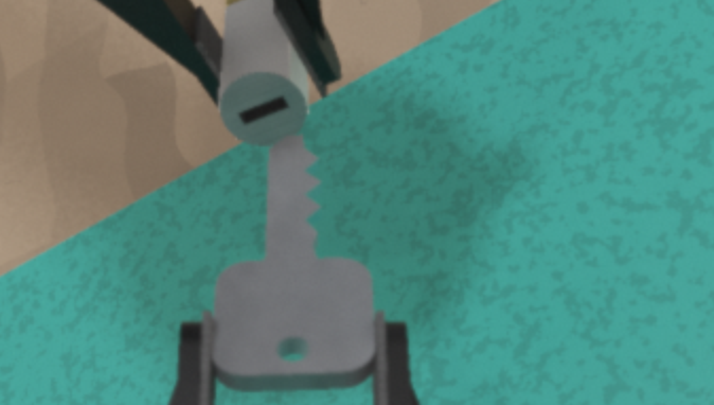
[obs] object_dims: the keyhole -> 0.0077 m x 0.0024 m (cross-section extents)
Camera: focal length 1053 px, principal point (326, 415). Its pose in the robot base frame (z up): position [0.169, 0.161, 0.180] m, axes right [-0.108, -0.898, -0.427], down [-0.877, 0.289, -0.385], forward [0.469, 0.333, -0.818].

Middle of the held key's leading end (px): (295, 141)
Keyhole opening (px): (263, 110)
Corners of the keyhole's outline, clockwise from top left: (237, 113), (282, 95), (289, 107), (244, 124)
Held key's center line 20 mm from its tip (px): (294, 232)
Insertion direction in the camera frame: [-0.02, -0.78, 0.62]
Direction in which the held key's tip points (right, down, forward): [-0.01, -0.77, 0.63]
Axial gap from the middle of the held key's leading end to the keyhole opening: 11 mm
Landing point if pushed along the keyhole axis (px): (295, 95)
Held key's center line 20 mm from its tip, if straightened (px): (295, 234)
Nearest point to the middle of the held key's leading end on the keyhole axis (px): (262, 155)
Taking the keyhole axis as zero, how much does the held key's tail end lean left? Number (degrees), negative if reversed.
+0.5
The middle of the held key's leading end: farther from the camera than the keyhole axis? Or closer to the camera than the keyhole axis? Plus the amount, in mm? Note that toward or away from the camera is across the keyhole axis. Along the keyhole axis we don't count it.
3 mm closer
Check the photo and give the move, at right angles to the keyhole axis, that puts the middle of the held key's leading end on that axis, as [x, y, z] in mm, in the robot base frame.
[0.0, 5.5, -0.1]
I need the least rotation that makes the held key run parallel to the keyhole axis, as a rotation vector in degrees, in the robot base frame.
[0, -1, 0]
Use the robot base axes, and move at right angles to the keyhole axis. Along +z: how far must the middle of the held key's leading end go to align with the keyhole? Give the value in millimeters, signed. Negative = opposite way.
0
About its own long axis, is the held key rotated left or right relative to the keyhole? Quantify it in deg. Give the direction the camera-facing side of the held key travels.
22.1 degrees right
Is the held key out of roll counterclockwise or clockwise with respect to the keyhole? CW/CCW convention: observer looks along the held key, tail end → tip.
Clockwise
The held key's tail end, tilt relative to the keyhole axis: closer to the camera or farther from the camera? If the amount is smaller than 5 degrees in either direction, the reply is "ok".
ok
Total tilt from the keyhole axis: 1.1 degrees
